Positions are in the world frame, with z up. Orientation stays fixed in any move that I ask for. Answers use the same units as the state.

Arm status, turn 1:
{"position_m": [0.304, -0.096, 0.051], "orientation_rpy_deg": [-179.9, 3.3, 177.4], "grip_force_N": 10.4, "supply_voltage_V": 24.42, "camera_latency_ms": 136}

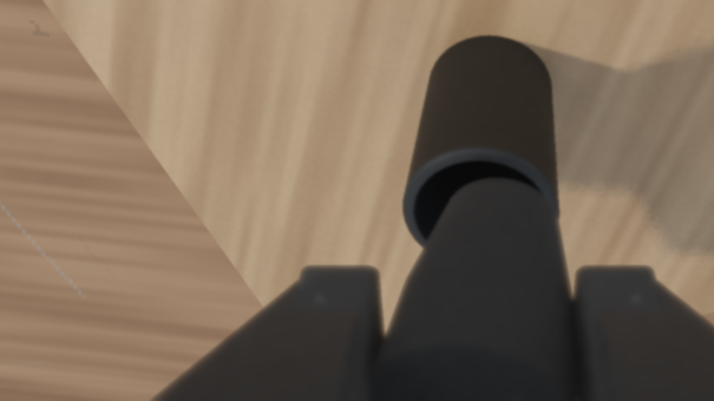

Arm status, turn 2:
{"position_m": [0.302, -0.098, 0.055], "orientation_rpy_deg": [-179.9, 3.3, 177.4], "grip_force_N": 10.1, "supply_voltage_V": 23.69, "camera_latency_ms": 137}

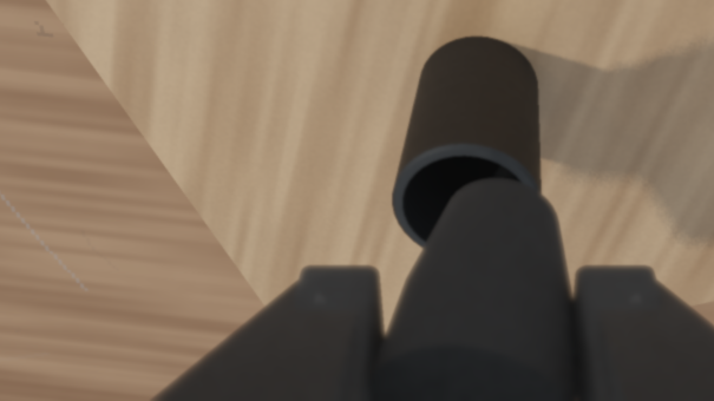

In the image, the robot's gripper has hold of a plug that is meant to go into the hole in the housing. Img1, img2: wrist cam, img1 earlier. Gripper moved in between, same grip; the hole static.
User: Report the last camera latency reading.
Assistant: 137 ms
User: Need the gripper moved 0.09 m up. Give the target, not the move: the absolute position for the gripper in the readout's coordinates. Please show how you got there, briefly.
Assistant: Now at [0.302, -0.098, 0.055]
Move by [0.000, 0.000, 0.090]
x: 0.302 + 0.000 = 0.302
y: -0.098 + 0.000 = -0.098
z: 0.055 + 0.090 = 0.145
Answer: [0.302, -0.098, 0.145]
